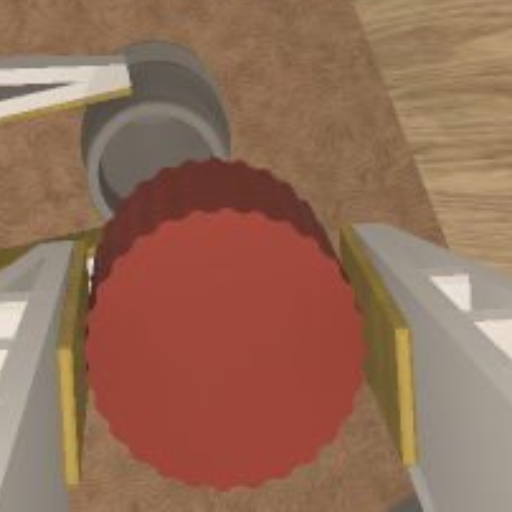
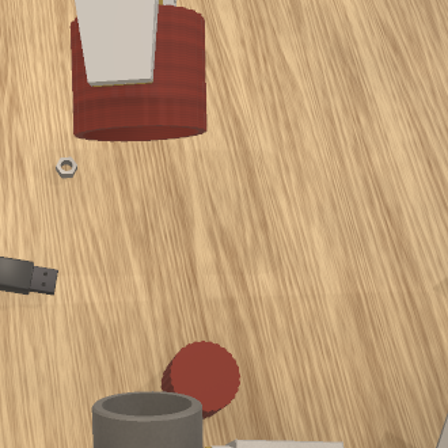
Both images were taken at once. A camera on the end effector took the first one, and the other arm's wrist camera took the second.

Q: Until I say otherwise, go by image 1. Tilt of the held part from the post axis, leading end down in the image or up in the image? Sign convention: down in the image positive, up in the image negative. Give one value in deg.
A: 0

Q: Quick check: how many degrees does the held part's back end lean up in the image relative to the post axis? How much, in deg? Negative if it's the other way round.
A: 0

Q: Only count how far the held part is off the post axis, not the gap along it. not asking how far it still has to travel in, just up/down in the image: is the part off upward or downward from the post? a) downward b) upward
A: b

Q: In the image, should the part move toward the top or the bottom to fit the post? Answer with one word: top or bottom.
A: bottom
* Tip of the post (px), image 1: (157, 173)
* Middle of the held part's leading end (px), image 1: (213, 278)
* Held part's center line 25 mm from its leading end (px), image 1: (224, 347)
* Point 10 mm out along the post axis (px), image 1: (158, 187)
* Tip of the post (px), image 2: (146, 403)
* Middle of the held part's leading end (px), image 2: (140, 134)
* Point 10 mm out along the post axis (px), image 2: (145, 361)
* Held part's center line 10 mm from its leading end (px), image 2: (138, 91)
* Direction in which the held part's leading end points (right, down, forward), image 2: [0.03, 1.00, 0.06]
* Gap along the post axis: 62.9 mm
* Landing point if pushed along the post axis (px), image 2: (147, 396)
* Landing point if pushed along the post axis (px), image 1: (193, 168)
